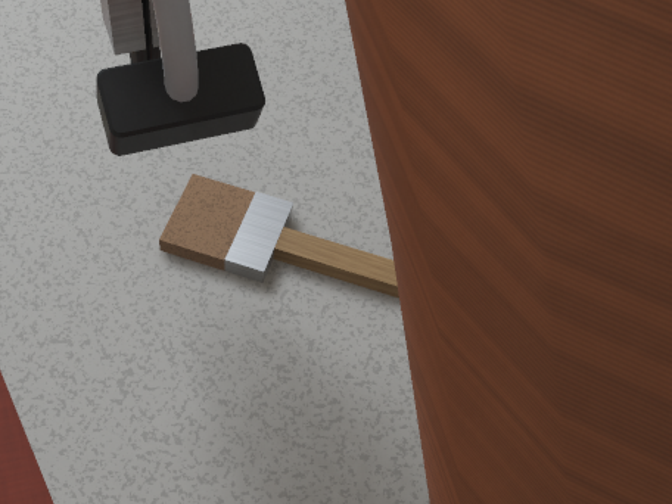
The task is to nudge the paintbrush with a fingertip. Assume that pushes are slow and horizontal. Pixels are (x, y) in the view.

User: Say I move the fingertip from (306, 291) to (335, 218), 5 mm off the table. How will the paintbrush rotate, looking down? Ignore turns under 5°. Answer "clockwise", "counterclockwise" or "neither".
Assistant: counterclockwise
